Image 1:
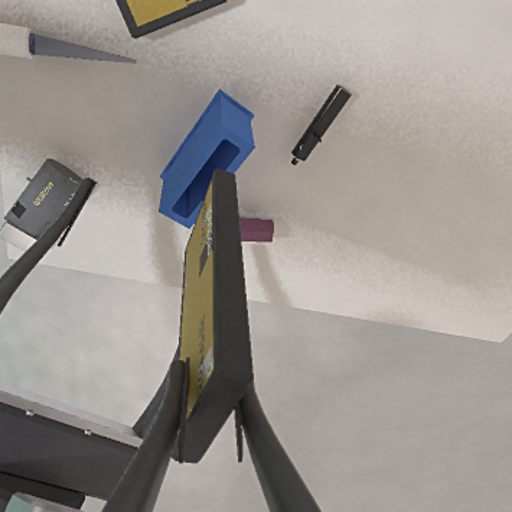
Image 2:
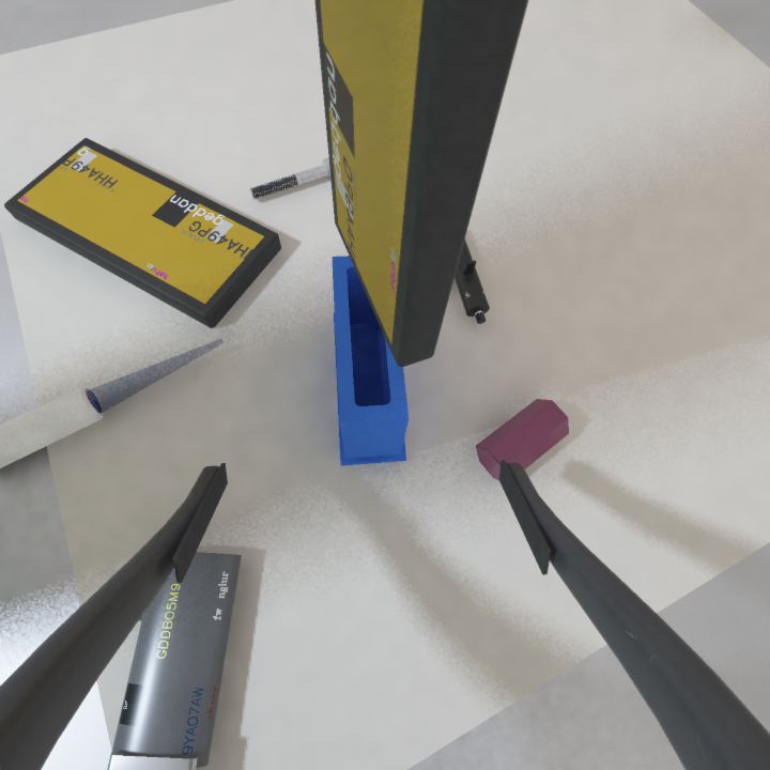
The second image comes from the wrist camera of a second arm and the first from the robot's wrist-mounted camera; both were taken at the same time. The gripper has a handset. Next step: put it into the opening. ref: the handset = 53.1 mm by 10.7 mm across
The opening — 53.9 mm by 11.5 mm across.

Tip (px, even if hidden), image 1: (208, 214)
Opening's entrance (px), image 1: (204, 181)
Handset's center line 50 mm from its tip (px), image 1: (208, 278)
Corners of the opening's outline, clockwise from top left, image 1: (224, 137), (241, 149), (186, 219), (170, 210)
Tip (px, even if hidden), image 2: (381, 286)
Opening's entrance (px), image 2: (367, 331)
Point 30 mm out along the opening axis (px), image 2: (367, 278)
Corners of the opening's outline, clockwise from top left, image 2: (346, 267), (378, 265), (391, 404), (354, 406)
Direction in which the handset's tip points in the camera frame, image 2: [-0.03, 0.42, 0.91]
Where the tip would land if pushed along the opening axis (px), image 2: (379, 334)
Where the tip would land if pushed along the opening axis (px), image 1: (208, 186)
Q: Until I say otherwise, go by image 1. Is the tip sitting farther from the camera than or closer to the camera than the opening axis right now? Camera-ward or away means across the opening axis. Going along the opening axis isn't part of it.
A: Farther
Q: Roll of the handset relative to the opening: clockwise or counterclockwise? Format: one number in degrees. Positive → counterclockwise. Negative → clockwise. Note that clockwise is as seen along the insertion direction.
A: 16
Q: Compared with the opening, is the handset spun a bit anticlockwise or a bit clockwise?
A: anticlockwise
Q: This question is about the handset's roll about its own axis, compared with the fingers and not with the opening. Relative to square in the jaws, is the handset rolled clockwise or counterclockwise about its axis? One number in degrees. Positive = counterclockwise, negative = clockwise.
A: -18
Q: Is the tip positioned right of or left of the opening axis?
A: Right
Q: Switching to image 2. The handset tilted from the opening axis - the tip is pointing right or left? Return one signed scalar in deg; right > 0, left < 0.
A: 0
